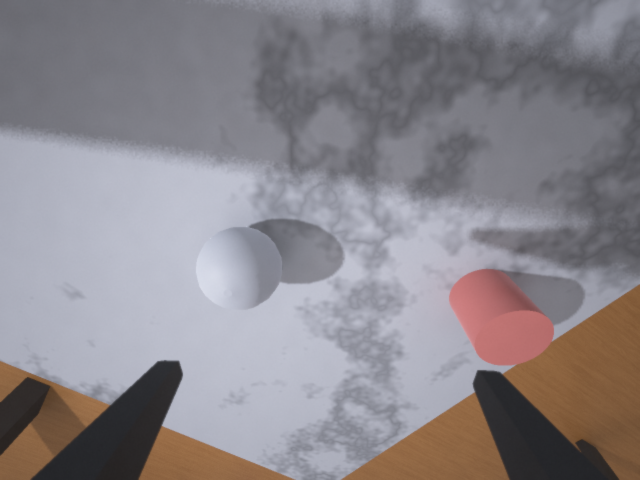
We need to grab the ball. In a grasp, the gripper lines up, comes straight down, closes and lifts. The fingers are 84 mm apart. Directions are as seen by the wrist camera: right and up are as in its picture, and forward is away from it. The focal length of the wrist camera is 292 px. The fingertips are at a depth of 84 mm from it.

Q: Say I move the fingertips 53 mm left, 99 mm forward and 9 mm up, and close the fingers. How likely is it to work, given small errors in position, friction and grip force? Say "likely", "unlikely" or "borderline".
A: borderline

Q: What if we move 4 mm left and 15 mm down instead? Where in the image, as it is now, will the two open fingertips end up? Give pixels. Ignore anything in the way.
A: (166, 418) and (460, 429)

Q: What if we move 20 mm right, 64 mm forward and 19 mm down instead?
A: (279, 350) and (447, 355)

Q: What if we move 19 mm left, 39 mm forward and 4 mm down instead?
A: (179, 336) and (378, 342)

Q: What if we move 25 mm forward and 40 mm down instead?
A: (212, 442) and (437, 451)
